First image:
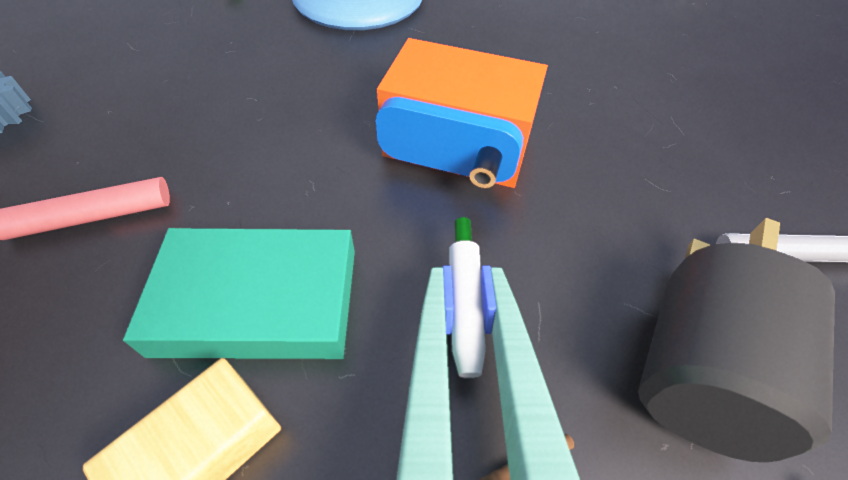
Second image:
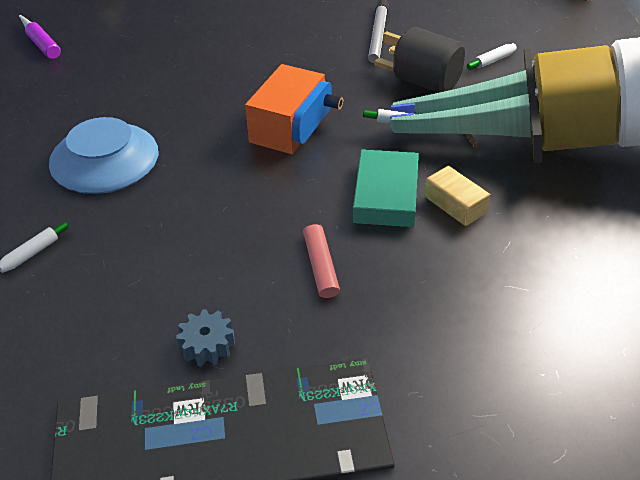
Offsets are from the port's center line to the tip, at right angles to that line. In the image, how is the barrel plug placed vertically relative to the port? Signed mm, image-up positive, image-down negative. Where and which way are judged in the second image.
-3 mm
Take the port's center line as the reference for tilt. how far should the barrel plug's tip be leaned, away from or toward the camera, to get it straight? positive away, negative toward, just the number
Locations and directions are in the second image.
+18°
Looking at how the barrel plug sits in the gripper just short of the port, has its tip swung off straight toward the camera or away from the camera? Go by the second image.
Its tip has swung 18° toward the camera.
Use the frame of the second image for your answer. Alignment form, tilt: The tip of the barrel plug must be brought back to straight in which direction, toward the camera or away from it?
The tip must be brought back 18° away from the camera.
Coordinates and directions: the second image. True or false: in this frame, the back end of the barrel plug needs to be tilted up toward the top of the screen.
False
